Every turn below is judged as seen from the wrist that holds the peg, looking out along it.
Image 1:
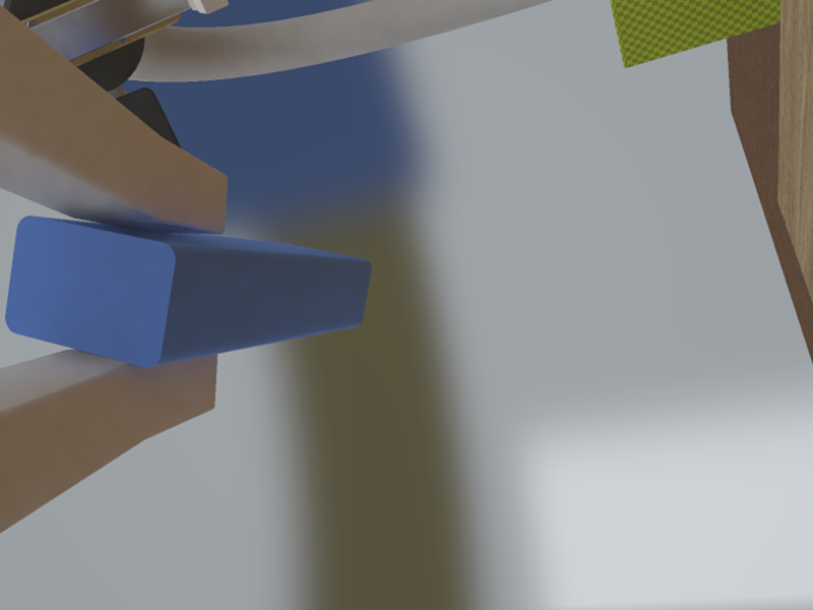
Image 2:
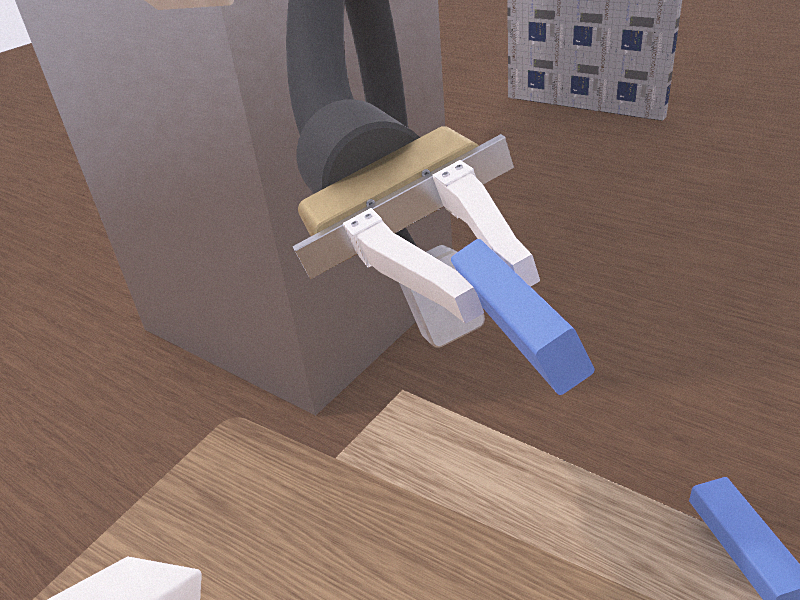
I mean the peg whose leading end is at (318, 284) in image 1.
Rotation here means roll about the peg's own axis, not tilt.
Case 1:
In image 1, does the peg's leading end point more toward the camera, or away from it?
away

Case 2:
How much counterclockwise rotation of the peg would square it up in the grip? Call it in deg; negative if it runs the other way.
8
